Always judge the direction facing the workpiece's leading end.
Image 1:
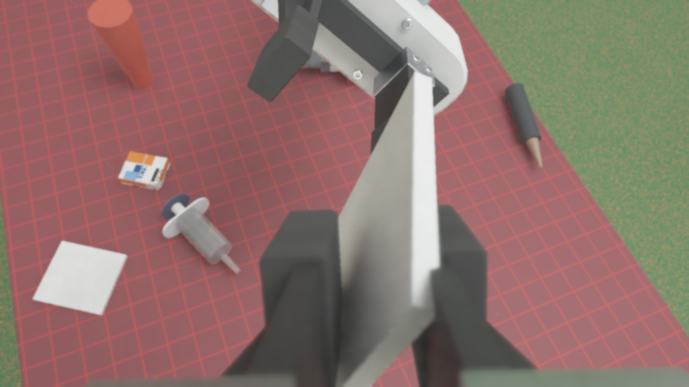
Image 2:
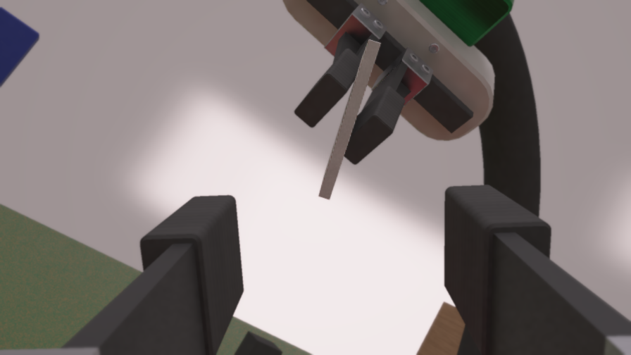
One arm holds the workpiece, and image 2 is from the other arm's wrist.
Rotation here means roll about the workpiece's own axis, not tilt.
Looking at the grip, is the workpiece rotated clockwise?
no
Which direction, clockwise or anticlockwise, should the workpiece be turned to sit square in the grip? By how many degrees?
23° clockwise
